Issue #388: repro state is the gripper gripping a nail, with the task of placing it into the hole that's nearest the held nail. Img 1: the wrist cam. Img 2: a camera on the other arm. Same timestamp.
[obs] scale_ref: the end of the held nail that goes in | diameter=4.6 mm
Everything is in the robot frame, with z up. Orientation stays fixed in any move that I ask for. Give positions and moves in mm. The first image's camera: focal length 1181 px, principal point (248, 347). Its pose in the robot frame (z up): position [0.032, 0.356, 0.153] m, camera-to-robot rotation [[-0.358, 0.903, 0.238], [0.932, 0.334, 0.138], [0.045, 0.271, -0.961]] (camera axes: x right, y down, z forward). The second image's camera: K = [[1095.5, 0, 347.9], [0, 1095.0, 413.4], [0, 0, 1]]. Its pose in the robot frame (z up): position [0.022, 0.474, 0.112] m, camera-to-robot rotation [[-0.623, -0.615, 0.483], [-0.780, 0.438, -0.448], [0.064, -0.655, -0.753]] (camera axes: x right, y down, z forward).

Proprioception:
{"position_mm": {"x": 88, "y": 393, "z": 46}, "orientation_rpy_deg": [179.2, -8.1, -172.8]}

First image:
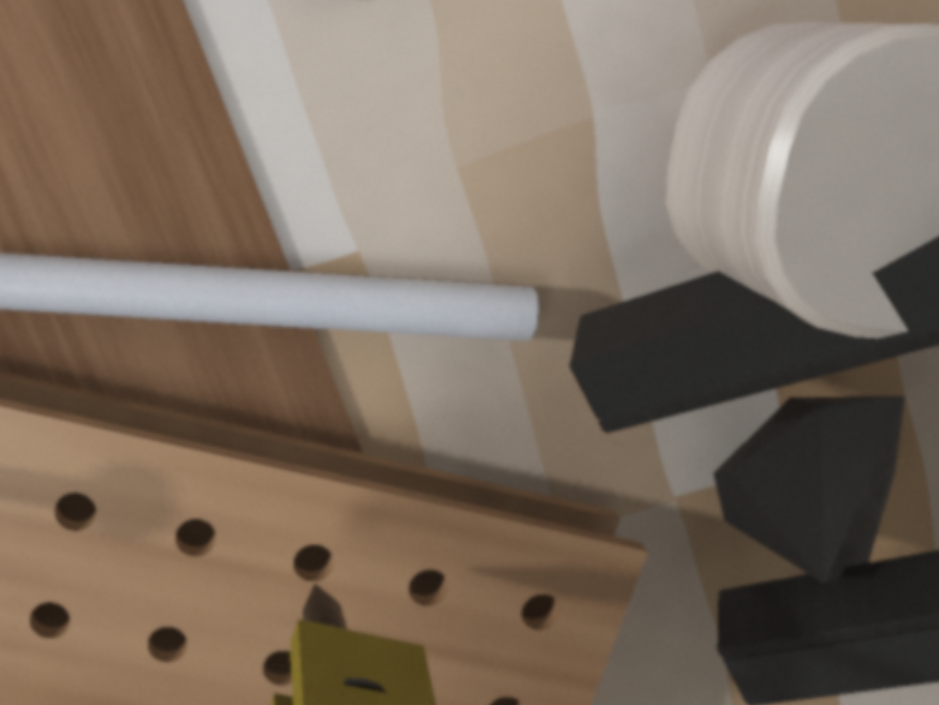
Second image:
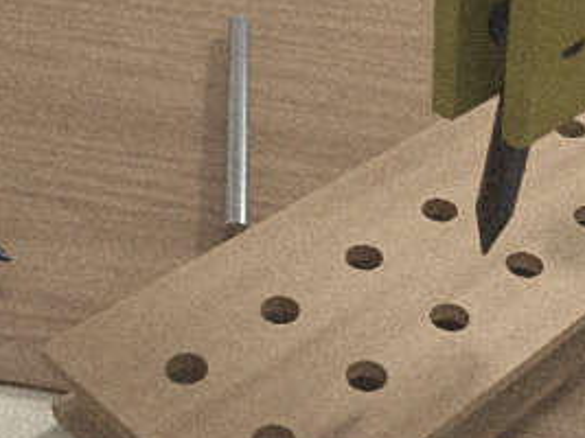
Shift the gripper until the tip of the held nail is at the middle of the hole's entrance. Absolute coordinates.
{"x": 90, "y": 395, "z": 35}
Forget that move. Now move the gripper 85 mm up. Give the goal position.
{"x": 88, "y": 393, "z": 131}
